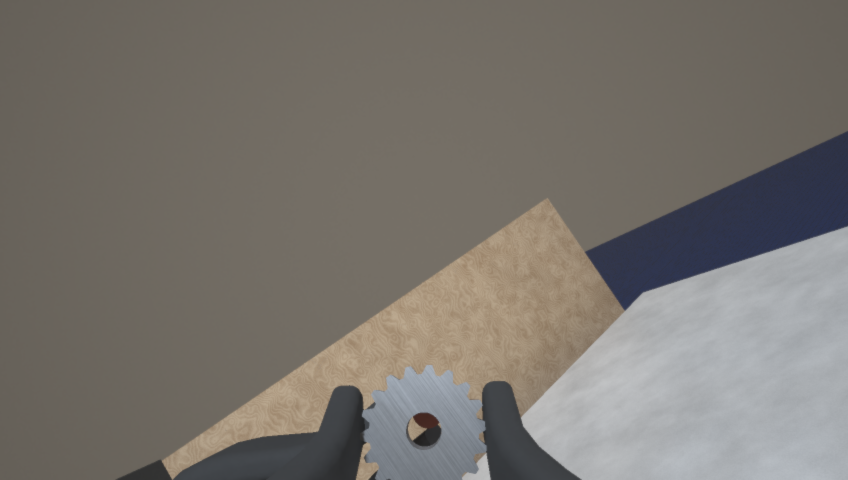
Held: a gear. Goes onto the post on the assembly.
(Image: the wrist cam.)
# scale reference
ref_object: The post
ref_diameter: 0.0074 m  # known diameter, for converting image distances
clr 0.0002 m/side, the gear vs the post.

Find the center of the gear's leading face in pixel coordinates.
(424, 428)
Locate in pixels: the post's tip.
(427, 412)
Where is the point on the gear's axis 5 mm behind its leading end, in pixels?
(424, 430)
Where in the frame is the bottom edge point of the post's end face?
(427, 428)
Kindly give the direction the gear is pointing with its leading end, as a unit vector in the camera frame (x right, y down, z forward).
[0.03, 0.29, 0.96]
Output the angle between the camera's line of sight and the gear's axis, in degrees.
4°
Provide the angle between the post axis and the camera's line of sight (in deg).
2°
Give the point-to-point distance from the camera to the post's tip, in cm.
13.6 cm
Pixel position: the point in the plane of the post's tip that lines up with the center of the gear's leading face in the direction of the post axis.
(425, 428)
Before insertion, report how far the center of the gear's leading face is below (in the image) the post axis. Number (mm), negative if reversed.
4
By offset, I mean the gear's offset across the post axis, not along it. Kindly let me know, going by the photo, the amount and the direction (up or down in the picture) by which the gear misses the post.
Down, 4 mm
